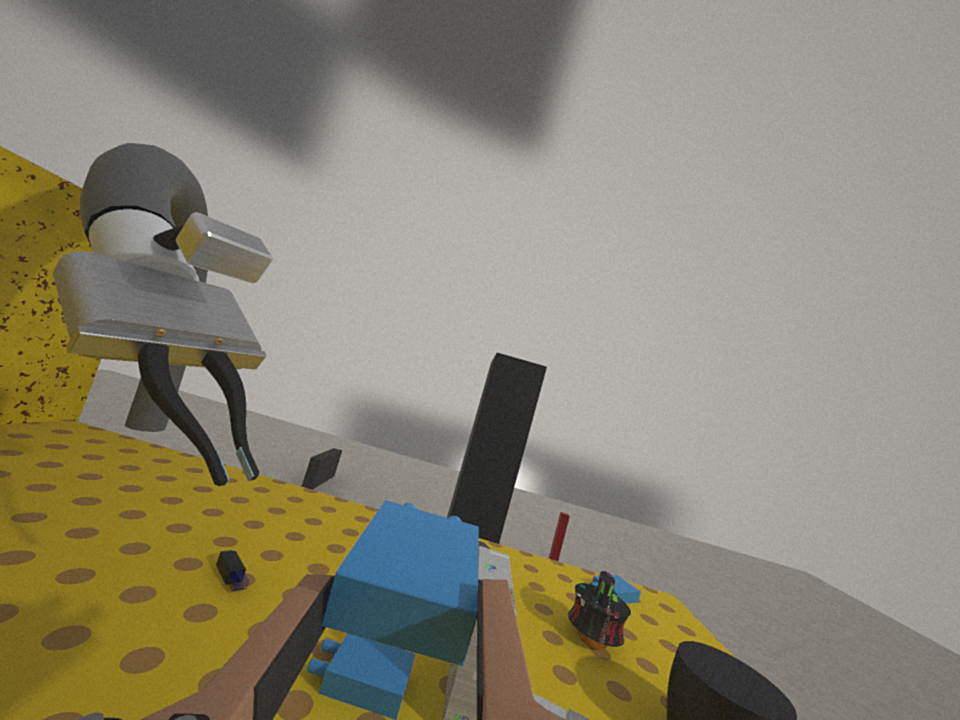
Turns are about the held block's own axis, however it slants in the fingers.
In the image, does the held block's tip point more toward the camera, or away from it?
away
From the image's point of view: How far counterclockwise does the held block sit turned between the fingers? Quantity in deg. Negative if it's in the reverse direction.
-14
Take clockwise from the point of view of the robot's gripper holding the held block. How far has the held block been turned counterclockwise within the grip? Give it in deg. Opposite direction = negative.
-14
